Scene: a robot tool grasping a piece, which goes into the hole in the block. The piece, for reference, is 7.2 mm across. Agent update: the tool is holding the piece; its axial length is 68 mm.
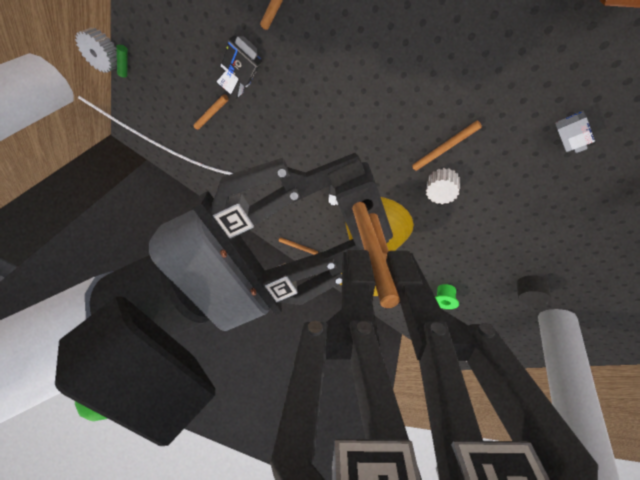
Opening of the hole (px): (366, 205)
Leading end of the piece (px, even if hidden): (358, 207)
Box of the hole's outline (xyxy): [360, 199, 373, 210]
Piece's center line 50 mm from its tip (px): (379, 269)
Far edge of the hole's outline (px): (368, 210)
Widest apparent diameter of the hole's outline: 13 px
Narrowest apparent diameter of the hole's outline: 11 px
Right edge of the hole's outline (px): (373, 203)
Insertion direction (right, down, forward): [0.01, -0.58, 0.82]
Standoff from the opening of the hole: 2.4 mm
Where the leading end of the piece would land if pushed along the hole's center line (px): (358, 205)

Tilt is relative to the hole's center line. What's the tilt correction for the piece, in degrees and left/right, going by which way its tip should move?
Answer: 3° right

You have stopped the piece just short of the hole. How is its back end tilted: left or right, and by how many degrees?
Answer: Right, 3°

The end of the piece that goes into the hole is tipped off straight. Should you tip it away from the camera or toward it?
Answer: away

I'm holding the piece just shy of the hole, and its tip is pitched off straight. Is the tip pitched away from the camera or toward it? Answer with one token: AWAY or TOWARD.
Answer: TOWARD

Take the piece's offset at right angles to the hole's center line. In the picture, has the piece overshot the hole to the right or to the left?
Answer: It has overshot to the left.

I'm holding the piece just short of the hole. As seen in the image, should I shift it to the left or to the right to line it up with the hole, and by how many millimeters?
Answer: To the right, 4.5 mm

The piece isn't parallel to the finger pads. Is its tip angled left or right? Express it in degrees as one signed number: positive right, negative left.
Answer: -4
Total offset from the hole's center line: 4.7 mm
